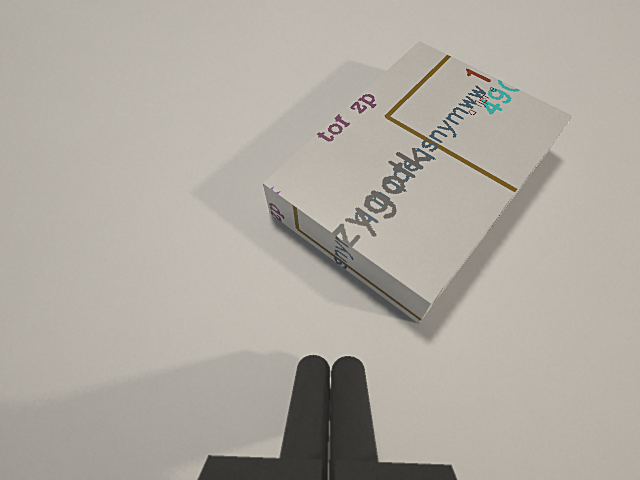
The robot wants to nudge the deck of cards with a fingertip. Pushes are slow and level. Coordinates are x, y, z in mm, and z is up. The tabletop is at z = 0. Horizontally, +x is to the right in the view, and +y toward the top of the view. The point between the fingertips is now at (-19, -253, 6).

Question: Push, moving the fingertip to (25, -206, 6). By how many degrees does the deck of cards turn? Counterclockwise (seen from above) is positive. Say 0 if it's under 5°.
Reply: 27

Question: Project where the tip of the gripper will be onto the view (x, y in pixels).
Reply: (464, 233)

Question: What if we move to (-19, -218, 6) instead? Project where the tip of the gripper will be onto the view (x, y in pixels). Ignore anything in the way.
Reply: (329, 267)
